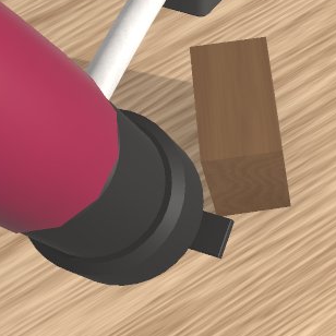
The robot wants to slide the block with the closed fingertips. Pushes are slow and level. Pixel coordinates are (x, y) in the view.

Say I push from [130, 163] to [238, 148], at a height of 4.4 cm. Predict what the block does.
It slides, and turns counterclockwise by about 25° (seen from above).

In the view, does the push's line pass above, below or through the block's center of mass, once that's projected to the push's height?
Below it

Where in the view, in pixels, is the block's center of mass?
[241, 128]

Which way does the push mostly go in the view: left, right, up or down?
right
